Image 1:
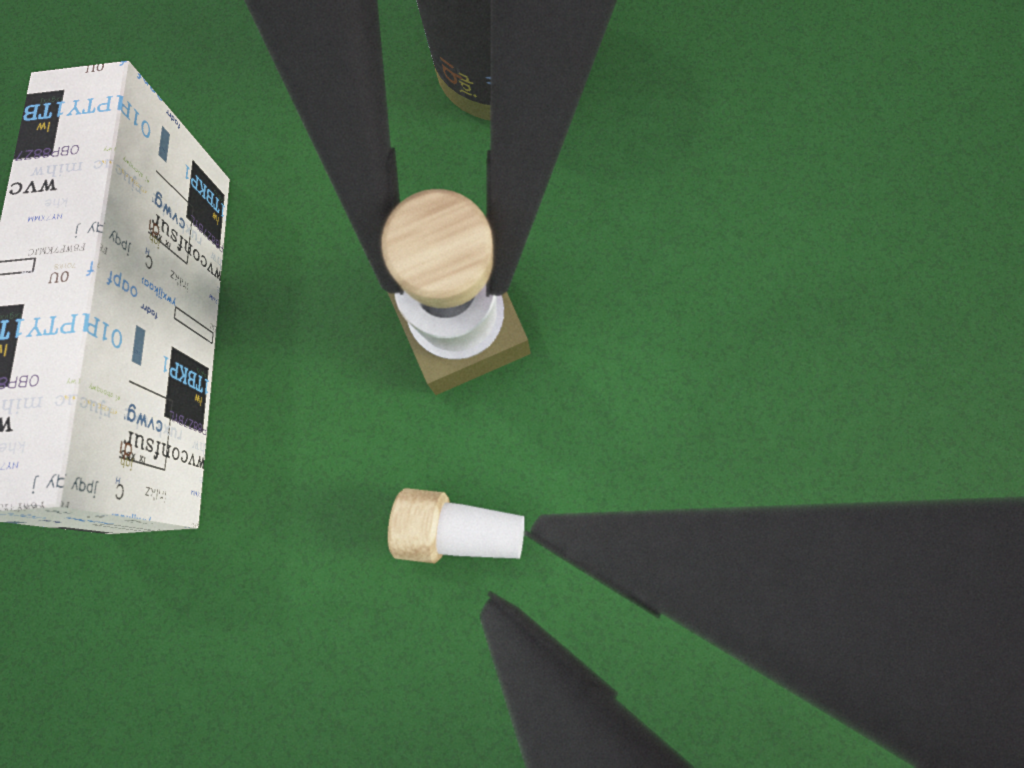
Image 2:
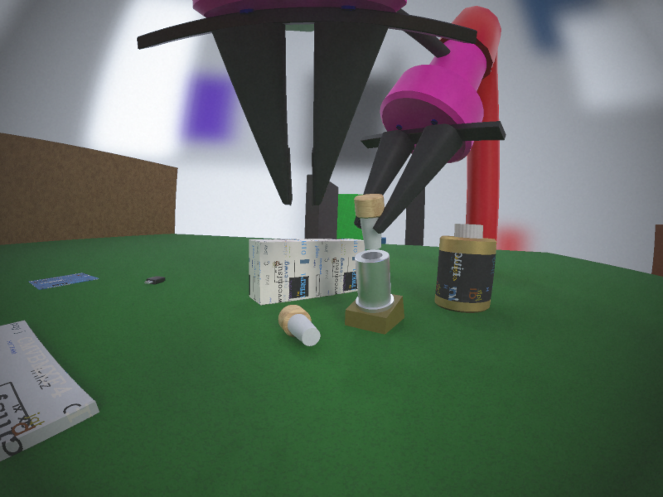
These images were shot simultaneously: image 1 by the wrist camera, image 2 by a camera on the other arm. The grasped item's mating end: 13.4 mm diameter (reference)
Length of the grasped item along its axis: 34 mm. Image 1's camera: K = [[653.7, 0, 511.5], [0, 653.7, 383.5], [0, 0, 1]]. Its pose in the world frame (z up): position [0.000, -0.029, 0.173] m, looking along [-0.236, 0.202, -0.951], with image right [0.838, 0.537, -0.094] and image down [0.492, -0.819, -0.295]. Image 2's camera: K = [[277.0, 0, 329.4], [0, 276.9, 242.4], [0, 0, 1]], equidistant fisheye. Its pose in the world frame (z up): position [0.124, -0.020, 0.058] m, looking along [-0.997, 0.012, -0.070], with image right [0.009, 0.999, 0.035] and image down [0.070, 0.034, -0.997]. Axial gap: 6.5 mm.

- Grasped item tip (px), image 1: (451, 281)
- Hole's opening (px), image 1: (445, 287)
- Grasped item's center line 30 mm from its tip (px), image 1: (438, 247)
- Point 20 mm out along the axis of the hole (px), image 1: (436, 268)
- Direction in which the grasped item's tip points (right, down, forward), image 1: [-0.02, 0.04, 1.00]
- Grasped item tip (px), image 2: (373, 247)
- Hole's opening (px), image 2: (371, 255)
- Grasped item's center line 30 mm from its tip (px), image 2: (369, 202)
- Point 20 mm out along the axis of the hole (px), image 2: (369, 226)
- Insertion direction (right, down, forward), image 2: [0.12, 0.95, 0.30]
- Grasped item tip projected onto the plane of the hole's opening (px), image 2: (373, 256)
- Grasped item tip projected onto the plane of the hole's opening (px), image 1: (453, 287)
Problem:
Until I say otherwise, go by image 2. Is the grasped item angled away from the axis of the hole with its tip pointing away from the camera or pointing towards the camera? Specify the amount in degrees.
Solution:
0.0°
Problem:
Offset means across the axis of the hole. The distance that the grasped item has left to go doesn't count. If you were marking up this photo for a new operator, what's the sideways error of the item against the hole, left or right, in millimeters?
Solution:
Right, 1.2 mm
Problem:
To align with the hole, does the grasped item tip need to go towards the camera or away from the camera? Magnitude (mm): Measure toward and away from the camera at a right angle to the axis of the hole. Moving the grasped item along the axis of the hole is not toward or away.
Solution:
Away, 1.5 mm
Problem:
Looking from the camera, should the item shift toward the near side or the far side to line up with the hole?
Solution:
Far side
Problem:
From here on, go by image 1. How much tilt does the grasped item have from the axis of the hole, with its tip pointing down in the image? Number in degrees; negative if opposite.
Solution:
0.0
